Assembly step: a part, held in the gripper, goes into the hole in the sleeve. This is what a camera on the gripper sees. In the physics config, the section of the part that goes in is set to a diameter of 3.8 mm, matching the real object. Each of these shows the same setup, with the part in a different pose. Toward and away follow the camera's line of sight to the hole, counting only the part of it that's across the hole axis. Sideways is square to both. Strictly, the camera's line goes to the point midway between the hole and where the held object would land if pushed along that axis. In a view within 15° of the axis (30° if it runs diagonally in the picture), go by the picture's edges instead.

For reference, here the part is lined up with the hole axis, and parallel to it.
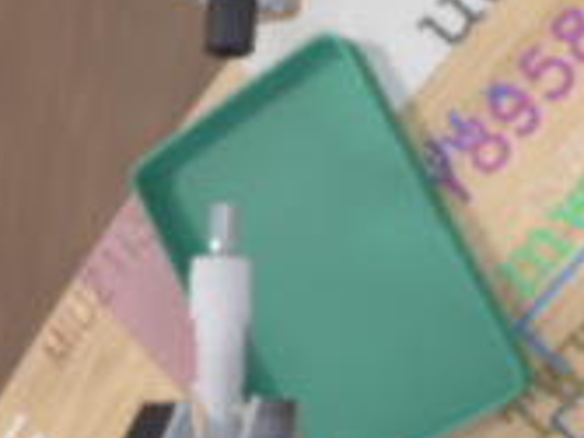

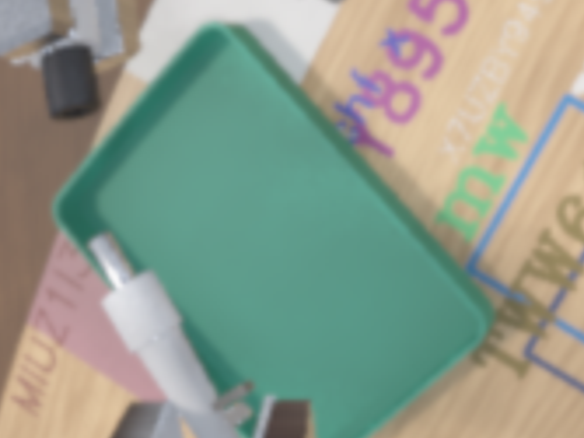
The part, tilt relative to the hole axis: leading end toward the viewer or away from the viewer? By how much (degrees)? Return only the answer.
0°

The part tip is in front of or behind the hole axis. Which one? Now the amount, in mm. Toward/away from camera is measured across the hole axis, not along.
4 mm behind

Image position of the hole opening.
[76, 112]

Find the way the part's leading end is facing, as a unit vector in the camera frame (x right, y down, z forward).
[-0.50, -0.85, -0.15]

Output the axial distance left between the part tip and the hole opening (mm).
20

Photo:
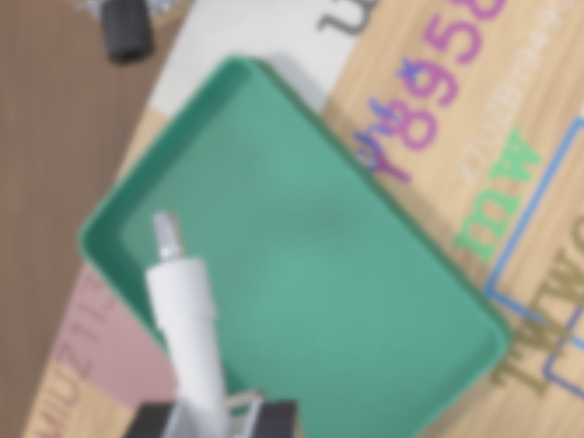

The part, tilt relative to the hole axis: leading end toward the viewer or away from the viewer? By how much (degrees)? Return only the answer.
0°

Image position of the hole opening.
[132, 55]

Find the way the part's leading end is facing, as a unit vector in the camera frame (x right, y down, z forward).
[-0.26, -0.97, 0.04]

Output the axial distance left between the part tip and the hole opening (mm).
29

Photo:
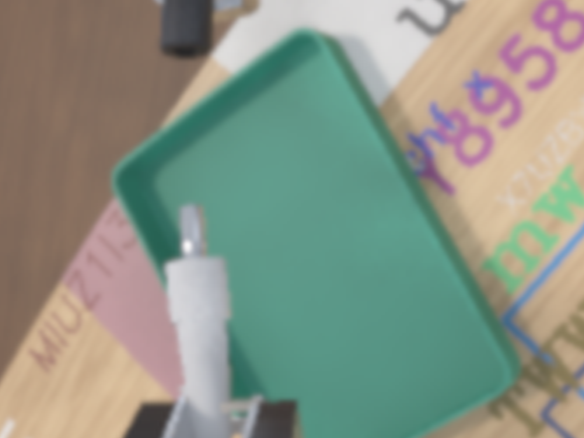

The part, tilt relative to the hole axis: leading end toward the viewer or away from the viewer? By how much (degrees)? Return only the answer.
0°

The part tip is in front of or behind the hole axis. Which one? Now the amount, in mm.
4 mm behind

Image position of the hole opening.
[185, 51]

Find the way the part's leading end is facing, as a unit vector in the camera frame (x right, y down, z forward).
[-0.11, -0.99, 0.00]

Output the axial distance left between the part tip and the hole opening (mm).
25

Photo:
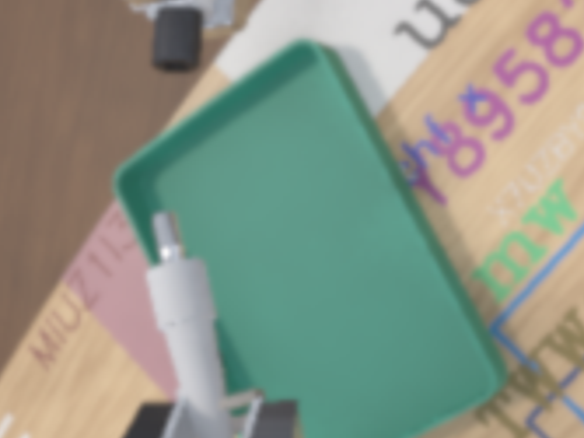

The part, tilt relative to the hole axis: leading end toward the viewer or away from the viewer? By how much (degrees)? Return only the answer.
5° away

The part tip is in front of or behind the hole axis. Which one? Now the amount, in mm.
4 mm in front

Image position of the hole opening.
[175, 66]

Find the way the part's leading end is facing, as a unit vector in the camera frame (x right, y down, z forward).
[-0.26, -0.96, 0.05]

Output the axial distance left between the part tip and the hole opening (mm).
27

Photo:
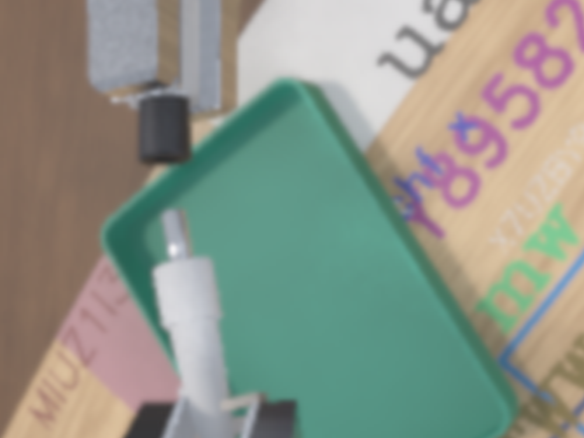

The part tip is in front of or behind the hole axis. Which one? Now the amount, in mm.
4 mm behind

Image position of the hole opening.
[165, 160]

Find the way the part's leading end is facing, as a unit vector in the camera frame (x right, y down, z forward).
[-0.22, -0.98, 0.03]

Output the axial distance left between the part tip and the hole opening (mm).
8

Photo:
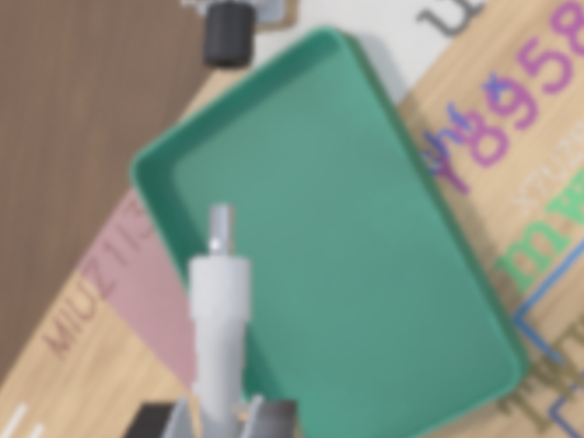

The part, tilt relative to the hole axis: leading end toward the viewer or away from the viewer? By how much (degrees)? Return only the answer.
2° away

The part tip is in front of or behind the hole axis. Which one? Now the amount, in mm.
1 mm in front

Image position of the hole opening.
[228, 64]

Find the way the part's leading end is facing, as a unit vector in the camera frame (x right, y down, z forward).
[-0.01, -1.00, 0.06]

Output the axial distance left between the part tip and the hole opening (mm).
25

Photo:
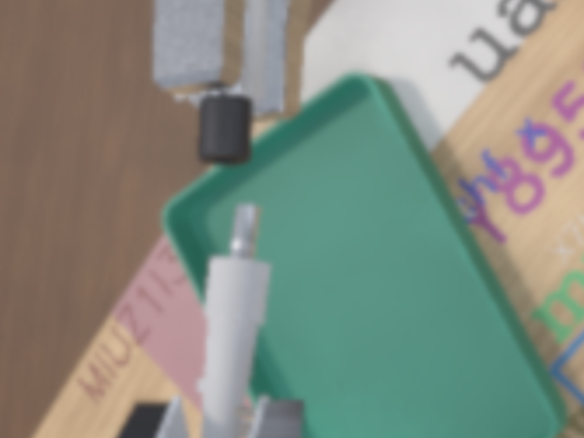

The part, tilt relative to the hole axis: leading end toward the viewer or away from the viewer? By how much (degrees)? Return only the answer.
3° toward

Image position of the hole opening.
[224, 160]

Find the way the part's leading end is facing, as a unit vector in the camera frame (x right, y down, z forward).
[0.11, -0.99, 0.03]

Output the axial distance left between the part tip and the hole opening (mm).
7
